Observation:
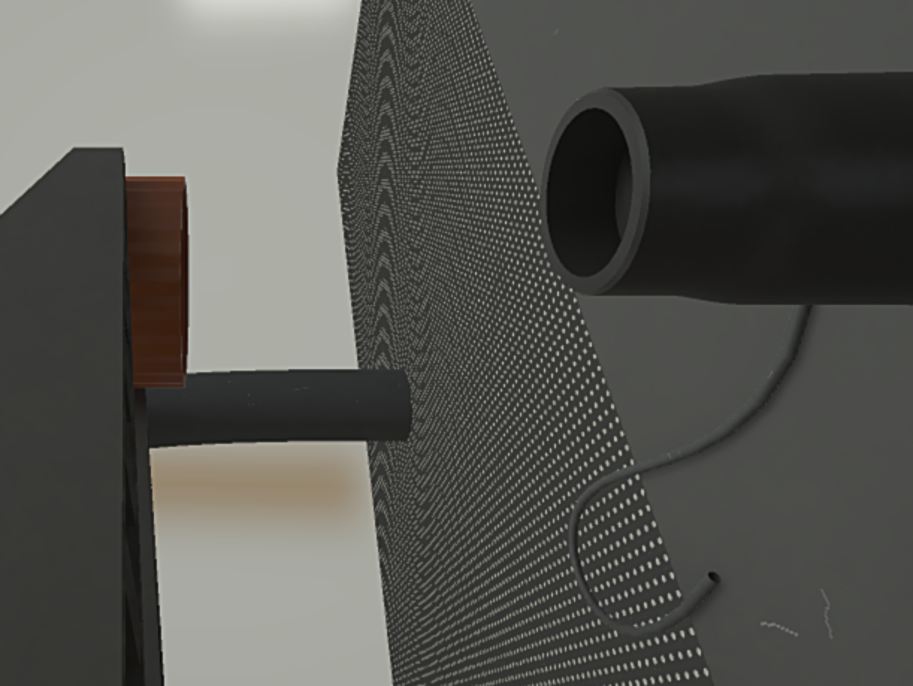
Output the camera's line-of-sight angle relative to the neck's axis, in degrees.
63.8°
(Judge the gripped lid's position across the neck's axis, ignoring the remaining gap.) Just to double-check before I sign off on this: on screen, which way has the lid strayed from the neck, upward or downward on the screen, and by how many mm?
Downward, 15 mm
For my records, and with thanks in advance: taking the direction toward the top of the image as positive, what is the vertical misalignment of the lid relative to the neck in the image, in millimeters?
-15 mm
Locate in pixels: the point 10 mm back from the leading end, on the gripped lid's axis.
(133, 281)
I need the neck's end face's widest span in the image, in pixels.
199 px
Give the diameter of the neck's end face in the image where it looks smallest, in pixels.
101 px
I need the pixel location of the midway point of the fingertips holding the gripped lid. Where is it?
(112, 255)
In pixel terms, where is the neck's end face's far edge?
(540, 200)
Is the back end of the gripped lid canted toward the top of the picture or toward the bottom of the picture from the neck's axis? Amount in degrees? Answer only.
Up, 0.3°
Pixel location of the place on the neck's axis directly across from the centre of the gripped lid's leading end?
(178, 197)
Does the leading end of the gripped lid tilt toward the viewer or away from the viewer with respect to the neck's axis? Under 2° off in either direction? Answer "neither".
Away
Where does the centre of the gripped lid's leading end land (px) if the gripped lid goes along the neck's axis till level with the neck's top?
(555, 281)
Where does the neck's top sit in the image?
(583, 193)
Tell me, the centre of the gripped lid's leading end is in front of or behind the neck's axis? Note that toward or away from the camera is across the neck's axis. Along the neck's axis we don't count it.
Behind
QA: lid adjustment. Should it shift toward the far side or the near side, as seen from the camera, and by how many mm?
Near side, 10 mm
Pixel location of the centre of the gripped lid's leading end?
(185, 281)
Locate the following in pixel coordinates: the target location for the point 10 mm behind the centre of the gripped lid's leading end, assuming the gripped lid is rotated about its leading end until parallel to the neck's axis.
(133, 281)
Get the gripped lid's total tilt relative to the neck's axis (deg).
3.5°
